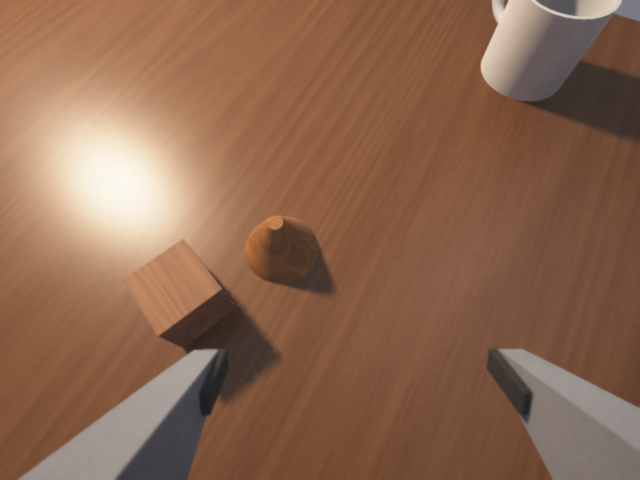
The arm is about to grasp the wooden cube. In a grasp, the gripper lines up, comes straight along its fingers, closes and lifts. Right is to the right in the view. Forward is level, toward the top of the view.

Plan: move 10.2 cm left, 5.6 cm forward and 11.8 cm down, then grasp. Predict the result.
It's held firmly, and lifts cleanly.

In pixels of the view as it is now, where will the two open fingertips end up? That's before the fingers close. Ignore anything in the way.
[116, 291] and [232, 290]

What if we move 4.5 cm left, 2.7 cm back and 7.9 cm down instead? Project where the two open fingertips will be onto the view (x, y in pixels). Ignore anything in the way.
[159, 447] and [323, 446]

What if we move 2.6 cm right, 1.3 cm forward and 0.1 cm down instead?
[323, 313] and [567, 312]
